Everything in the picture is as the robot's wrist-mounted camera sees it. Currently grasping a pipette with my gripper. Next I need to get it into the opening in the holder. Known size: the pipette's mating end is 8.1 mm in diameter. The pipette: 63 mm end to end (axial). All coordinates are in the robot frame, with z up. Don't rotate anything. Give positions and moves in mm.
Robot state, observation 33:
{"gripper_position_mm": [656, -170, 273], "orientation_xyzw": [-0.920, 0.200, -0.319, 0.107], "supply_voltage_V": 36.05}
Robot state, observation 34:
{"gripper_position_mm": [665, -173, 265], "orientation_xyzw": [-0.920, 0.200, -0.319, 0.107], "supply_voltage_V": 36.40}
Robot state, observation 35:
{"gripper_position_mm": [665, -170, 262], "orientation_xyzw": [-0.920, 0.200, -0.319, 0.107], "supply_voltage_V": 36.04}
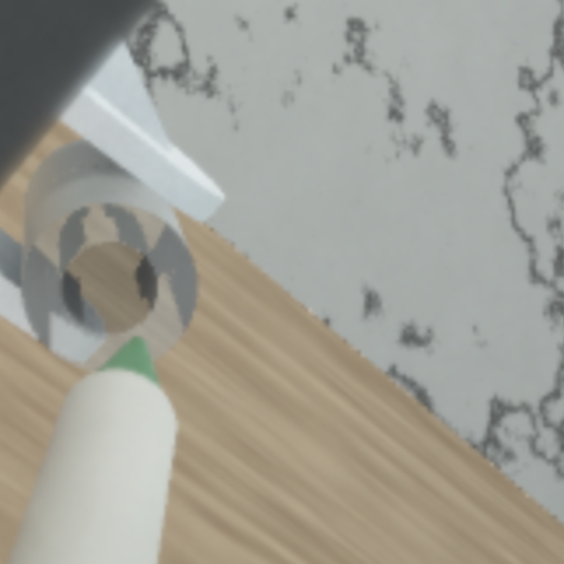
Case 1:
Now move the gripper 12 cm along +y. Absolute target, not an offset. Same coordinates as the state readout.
[665, -50, 262]
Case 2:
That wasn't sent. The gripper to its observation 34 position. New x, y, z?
[665, -173, 265]
